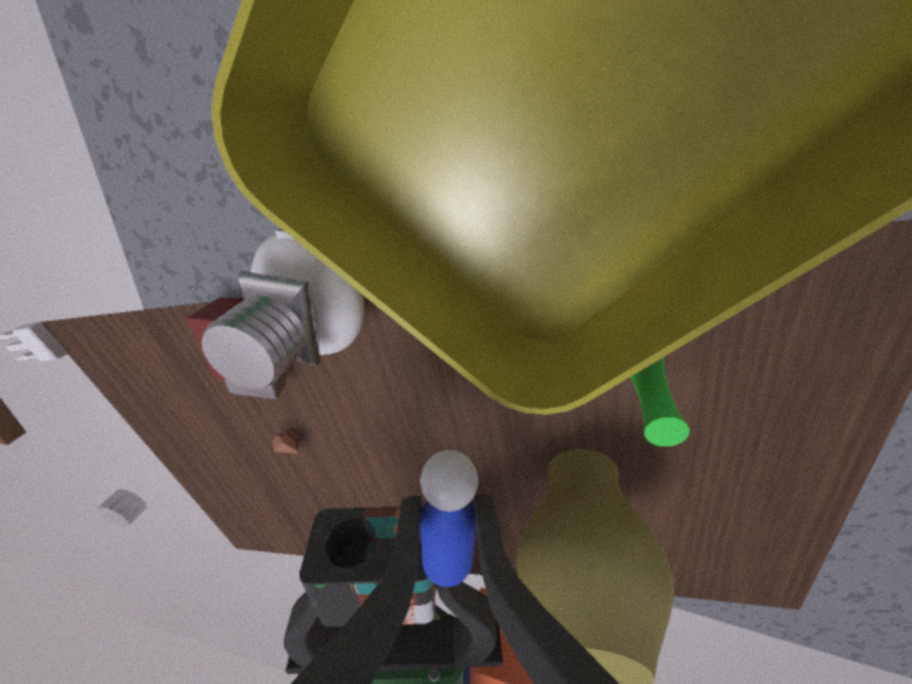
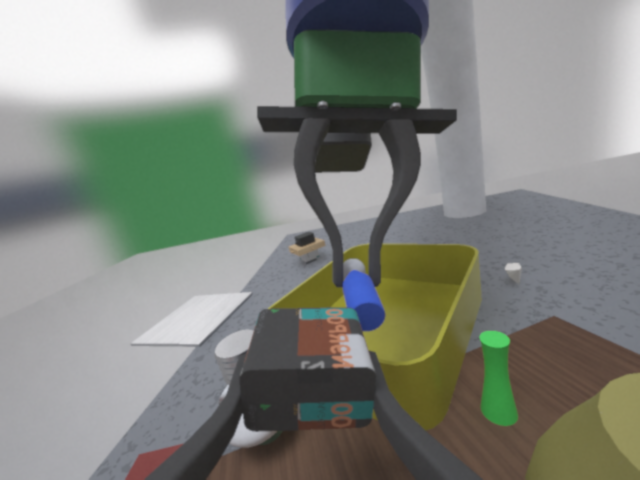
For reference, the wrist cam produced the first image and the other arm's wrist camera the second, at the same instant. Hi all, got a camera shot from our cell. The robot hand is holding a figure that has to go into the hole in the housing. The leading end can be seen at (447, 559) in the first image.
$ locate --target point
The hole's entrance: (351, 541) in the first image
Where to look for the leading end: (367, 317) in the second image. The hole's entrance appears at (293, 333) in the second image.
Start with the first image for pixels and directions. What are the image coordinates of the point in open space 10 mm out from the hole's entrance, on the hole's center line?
(346, 524)
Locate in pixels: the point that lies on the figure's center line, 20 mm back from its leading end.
(448, 526)
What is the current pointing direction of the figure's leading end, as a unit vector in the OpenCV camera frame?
[-0.02, 0.79, 0.61]
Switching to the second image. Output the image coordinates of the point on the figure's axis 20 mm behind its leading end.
(359, 291)
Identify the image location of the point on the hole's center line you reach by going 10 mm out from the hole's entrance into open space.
(294, 319)
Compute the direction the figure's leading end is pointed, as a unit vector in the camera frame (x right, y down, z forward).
[0.03, 0.34, -0.94]
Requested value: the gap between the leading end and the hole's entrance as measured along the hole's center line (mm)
0.5
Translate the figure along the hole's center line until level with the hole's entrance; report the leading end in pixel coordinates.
(367, 318)
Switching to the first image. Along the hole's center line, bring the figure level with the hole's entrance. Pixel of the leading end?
(447, 560)
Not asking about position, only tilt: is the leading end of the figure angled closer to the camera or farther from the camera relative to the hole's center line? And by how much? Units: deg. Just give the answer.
3 deg farther
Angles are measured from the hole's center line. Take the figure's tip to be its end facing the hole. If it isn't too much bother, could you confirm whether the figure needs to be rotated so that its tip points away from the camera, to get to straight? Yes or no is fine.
No
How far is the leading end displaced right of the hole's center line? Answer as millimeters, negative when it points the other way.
27.2
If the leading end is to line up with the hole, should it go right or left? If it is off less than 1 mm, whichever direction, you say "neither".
Left
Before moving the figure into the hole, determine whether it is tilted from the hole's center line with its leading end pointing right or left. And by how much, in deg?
0 deg
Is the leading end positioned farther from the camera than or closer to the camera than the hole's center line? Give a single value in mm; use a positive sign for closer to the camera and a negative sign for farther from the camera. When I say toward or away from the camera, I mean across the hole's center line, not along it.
13.8
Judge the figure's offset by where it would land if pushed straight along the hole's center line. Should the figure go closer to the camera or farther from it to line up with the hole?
Farther
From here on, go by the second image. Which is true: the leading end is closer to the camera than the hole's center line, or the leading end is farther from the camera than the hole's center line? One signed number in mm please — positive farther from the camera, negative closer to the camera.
-2.5
